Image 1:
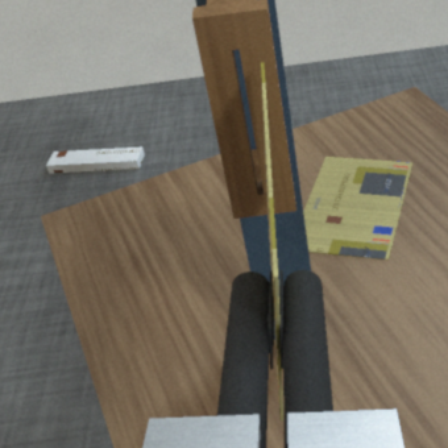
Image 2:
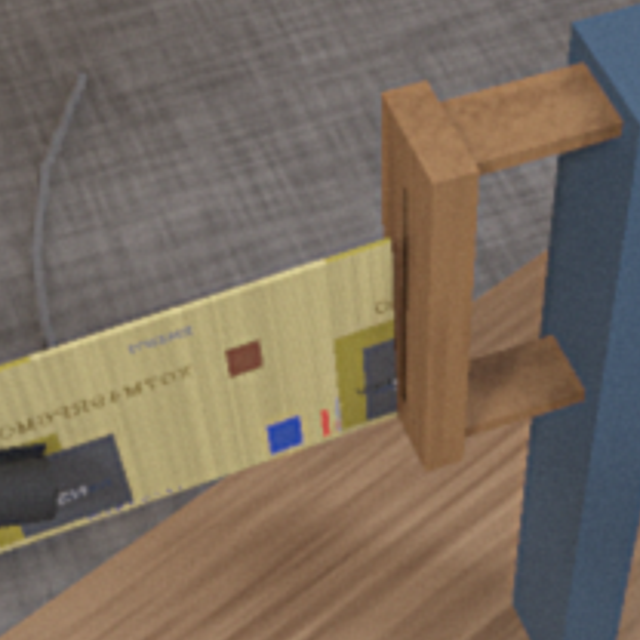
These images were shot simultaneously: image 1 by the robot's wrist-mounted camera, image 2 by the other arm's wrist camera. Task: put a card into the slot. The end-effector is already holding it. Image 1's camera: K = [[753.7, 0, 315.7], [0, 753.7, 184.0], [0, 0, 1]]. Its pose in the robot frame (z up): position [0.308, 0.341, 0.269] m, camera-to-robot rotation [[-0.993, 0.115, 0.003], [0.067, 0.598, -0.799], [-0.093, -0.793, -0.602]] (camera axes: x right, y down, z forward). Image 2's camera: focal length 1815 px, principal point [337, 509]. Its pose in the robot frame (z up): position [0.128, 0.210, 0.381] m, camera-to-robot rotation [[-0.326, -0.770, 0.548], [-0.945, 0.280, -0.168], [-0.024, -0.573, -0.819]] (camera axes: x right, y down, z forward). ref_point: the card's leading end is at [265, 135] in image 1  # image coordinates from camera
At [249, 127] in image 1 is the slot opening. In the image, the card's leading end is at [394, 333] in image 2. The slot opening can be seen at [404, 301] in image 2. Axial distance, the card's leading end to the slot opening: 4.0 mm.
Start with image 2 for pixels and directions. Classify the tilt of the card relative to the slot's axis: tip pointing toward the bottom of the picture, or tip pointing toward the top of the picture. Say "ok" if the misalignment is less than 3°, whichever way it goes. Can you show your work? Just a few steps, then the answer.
Tip at [394, 333]
50 mm back along its center line: [122, 424]
If it were straight, that would be at [120, 415]
The difference has a component of 9.9 px toward the bottom of the picture
At about 5.86 px/mm, that's 9.9 / 5.86 = 1.7 mm
Its tail end leans asin(1.7 / 50) = 2° that way, so its tip points toward the top of the picture
So: ok
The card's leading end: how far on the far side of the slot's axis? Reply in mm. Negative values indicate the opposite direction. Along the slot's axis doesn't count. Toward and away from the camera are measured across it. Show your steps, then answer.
Image 2: tip at [394, 333], slot at [404, 301]
Image 1: tip at [265, 135], slot at [249, 127]
Let g be the gap along the axis, d the offset away from image 2's camera, and s the offset downward in image 2
s ≈ 4.8 mm
In image 2 it looks 3.3 mm out along the axis: 0.97 g + 0.25 d = 3.3
In image 1 it looks 2.8 mm out along the axis: 0.53 g + 0.72 d + 0.45 s = 2.8
Solving: g = 3.9 mm, d = -2.0 mm
So: -2.0
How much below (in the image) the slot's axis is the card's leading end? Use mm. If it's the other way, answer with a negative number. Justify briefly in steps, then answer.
Tip at [394, 333], slot at [404, 301]
Gap along the axis ≈ 4.0 mm
Pushed straight in, it lands at [415, 327]
Its miss has a component of 27.6 px toward the bottom of the picture
Scale that way ≈ 5.7 px/mm
Offset = 27.6 / 5.7 = 4.8 mm
So: 4.8
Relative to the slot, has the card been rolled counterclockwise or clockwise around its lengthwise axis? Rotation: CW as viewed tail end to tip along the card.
clockwise
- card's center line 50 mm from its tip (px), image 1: [272, 246]
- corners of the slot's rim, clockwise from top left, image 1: [231, 50], [239, 49], [264, 194], [257, 195]
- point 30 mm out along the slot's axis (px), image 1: [250, 182]
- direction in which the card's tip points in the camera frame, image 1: [-0.09, -0.64, 0.76]
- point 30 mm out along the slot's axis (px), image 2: [243, 349]
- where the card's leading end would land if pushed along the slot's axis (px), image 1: [265, 128]
